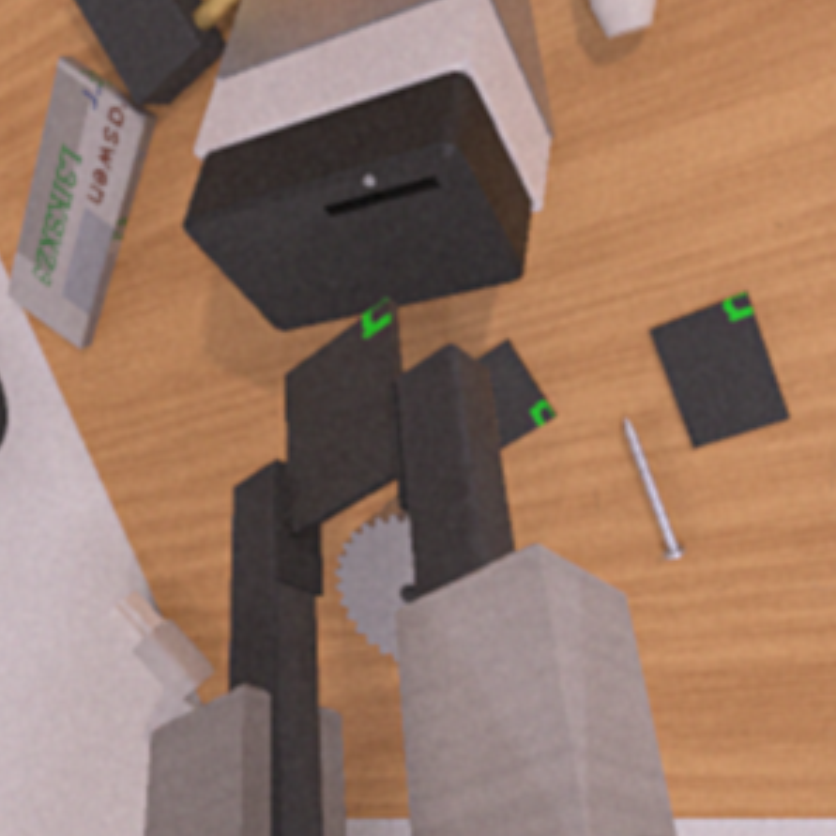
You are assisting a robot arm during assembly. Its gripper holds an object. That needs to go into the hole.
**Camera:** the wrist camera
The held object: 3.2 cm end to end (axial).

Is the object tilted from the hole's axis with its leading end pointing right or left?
left
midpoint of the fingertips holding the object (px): [351, 434]
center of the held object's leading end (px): [338, 339]
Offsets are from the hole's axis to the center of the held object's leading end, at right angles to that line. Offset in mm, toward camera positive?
11.7 mm
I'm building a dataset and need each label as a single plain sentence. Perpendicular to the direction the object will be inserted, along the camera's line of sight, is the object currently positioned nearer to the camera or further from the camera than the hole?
It is positioned nearer to the camera.
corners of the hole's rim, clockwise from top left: [322, 206], [434, 174], [441, 187], [330, 217]
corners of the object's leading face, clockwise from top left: [284, 372], [387, 296], [397, 303], [293, 378]
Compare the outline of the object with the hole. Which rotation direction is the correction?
Clockwise
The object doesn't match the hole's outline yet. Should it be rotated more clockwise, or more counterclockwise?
It should be rotated more clockwise.
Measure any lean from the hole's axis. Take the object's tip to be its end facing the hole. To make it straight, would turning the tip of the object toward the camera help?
Yes
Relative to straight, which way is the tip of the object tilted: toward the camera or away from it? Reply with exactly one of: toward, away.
away
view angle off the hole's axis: 46°
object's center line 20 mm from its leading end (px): [343, 438]
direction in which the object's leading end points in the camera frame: [-0.10, -0.87, 0.49]
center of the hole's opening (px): [380, 197]
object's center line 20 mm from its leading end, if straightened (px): [315, 445]
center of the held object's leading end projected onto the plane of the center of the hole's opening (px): [381, 147]
